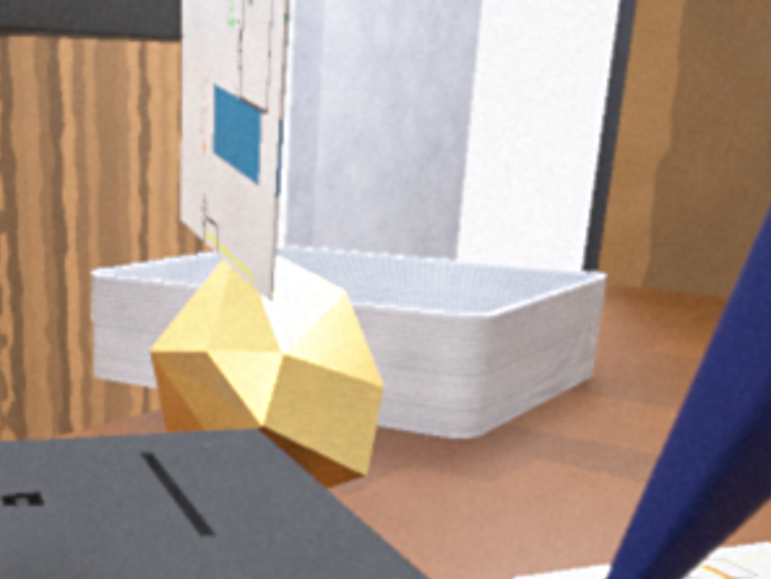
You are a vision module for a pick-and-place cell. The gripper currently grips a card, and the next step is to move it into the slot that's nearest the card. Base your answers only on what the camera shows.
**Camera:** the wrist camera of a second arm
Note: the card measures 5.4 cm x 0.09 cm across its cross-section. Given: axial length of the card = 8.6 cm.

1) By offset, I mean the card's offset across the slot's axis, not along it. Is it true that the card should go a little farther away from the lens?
No
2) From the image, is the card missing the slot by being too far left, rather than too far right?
No
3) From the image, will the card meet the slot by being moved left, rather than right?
Yes
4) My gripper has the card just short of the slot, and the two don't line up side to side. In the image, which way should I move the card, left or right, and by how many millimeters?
Left, 9.0 mm
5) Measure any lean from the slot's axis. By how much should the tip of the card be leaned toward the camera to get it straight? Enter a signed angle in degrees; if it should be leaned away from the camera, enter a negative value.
10°
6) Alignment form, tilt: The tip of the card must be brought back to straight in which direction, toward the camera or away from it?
The tip must be brought back 10° toward the camera.
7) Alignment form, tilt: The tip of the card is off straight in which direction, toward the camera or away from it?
The tip is off straight by 10° away from the camera.
